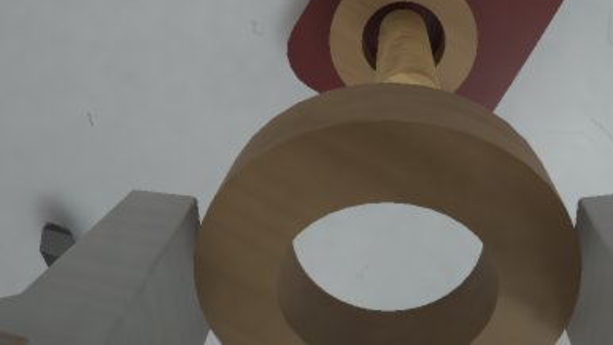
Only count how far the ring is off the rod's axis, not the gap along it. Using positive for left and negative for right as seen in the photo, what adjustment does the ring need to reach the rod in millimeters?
-3.3 mm
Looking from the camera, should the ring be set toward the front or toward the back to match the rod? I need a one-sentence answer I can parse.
It should be set toward the back.
